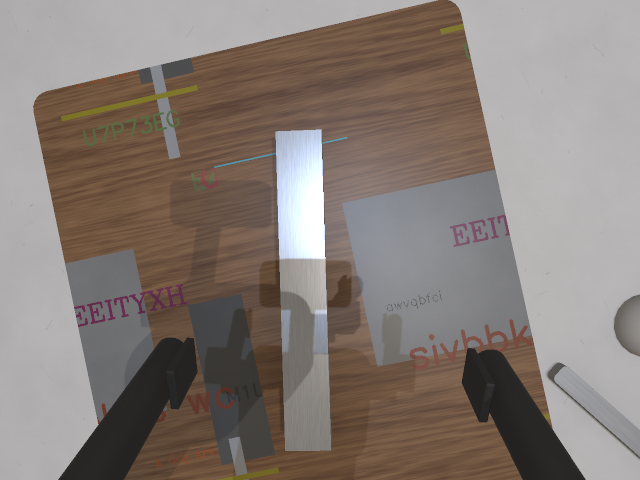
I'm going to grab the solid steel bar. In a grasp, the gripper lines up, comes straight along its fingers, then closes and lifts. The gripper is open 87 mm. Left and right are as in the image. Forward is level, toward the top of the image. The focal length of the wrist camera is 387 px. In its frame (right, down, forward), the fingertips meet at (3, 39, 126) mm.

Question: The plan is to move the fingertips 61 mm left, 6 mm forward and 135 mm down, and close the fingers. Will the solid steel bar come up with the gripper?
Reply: No

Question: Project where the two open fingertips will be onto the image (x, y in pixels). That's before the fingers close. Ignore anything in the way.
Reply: (178, 287) and (305, 291)

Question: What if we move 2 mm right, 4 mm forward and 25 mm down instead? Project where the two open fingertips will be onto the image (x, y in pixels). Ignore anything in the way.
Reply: (223, 325) and (447, 333)

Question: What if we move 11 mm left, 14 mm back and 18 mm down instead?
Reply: (183, 377) and (416, 386)
